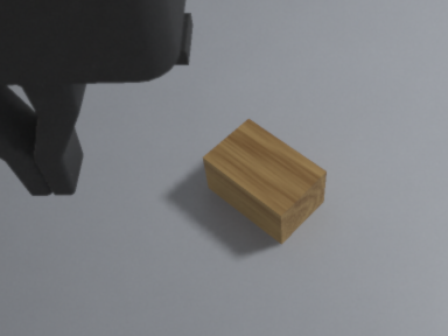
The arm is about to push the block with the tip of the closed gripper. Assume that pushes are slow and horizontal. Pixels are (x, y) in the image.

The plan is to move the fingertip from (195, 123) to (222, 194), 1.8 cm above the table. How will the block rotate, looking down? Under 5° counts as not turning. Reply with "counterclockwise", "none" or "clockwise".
counterclockwise
